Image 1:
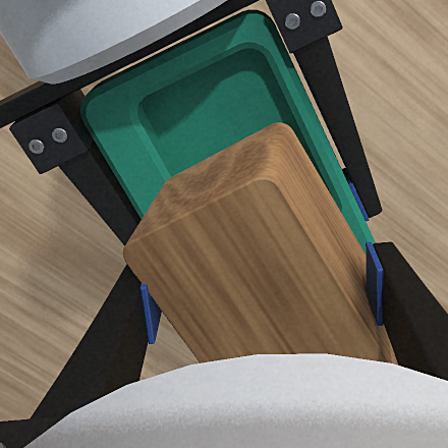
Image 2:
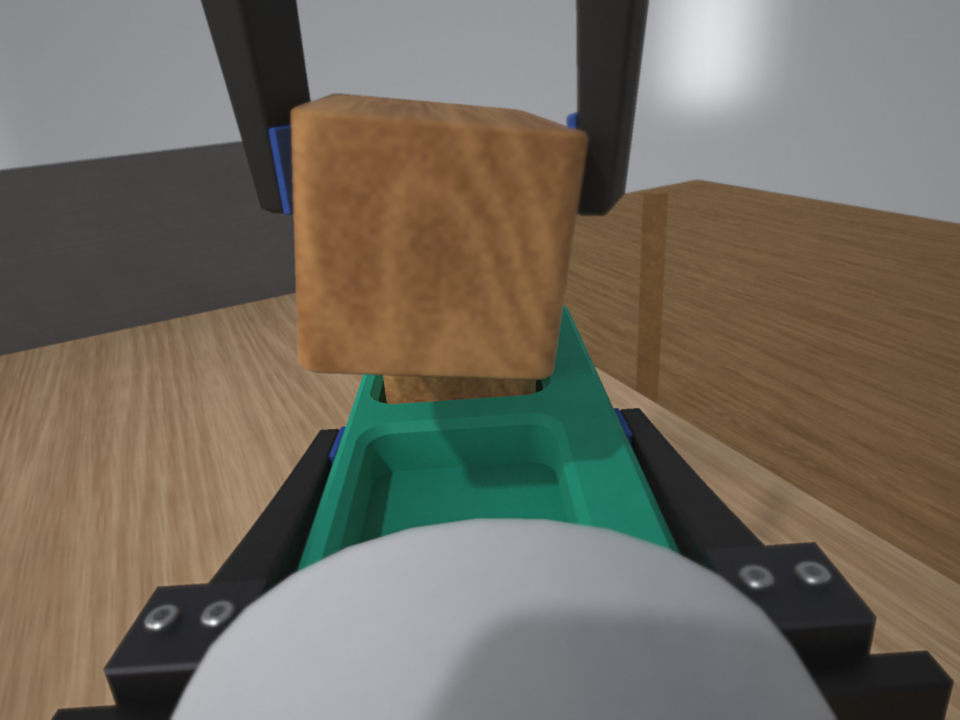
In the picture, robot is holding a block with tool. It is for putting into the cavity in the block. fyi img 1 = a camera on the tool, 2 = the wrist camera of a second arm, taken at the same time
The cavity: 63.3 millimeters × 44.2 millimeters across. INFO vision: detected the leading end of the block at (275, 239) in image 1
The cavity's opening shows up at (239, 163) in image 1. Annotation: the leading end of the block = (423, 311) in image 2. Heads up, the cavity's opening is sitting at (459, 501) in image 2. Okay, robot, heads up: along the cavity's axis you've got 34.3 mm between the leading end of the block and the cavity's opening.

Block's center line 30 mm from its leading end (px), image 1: (263, 299)
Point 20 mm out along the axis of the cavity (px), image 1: (238, 184)
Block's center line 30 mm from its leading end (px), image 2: (433, 150)
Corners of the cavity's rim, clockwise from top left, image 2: (367, 428), (552, 415), (605, 617), (311, 637)
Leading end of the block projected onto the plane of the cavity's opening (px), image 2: (439, 462)
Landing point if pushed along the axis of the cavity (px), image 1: (270, 195)

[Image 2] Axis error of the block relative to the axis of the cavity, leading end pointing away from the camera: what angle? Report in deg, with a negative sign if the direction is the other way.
1

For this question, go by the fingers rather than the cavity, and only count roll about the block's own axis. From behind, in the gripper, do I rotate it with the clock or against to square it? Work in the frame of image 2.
with

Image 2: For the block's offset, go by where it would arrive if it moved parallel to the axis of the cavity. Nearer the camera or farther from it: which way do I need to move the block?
Nearer the camera.

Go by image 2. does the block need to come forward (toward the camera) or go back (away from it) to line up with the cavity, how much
forward, 14.7 mm

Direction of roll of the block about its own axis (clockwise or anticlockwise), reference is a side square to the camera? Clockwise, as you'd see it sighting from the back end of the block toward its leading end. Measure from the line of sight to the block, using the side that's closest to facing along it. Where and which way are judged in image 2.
Anticlockwise

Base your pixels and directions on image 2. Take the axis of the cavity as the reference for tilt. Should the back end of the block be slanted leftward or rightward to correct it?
It should be slanted leftward.

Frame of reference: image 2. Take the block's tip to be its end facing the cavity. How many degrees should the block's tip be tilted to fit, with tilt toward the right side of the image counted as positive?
9°

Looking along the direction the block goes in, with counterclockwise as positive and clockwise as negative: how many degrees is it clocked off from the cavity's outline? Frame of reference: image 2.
5°

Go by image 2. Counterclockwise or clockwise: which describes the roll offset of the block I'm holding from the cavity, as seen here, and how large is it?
Counterclockwise, 5°.

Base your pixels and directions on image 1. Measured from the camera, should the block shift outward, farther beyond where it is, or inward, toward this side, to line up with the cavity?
Inward
